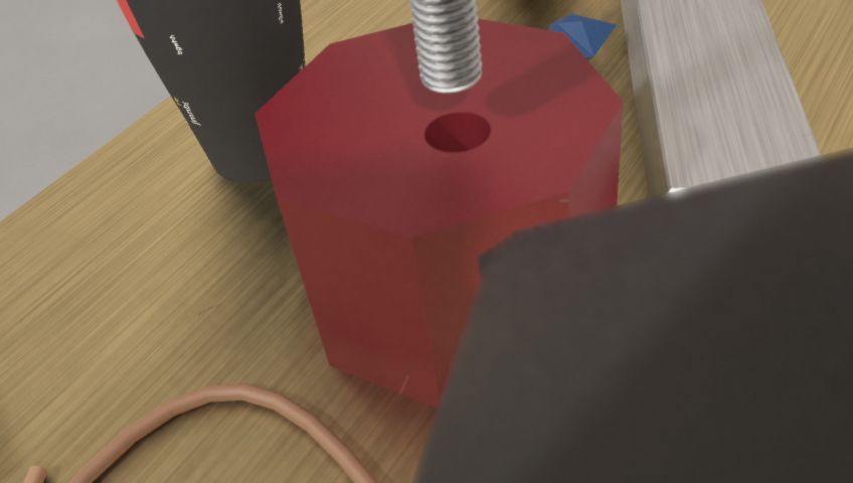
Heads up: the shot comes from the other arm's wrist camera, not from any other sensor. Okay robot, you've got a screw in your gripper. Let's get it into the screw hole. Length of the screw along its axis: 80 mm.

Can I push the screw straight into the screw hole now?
Yes. It's lined up and straight, so slide it straight in.
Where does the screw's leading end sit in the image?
(451, 76)
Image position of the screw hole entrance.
(457, 131)
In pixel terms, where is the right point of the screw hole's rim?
(490, 127)
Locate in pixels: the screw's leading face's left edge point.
(421, 80)
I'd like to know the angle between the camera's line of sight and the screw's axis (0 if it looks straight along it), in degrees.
57.1°
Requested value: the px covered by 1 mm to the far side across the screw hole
3.0
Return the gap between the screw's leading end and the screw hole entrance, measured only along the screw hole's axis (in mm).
12.9 mm
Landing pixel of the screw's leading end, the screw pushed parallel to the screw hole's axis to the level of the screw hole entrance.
(457, 131)
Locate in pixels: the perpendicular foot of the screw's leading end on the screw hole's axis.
(451, 77)
